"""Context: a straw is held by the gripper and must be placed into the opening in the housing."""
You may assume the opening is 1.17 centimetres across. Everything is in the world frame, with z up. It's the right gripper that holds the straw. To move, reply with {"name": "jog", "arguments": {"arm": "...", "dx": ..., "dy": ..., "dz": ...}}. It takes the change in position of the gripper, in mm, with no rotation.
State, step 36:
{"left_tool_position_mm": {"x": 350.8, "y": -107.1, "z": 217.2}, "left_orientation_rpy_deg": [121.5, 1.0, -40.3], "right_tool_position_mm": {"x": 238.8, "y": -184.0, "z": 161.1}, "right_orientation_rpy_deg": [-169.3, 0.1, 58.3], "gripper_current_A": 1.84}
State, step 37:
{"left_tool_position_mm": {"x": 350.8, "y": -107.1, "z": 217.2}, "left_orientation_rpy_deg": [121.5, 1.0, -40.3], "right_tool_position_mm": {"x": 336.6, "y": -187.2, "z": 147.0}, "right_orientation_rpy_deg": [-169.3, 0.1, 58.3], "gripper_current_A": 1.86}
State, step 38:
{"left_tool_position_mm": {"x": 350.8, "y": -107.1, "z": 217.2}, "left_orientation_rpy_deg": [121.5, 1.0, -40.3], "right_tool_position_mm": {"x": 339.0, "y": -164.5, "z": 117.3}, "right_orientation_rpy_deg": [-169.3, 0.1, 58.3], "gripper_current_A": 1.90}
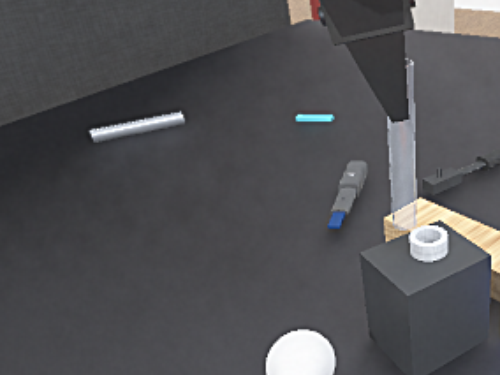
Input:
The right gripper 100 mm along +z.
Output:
{"name": "jog", "arguments": {"arm": "right", "dx": 0.0, "dy": 0.0, "dz": 100.0}}
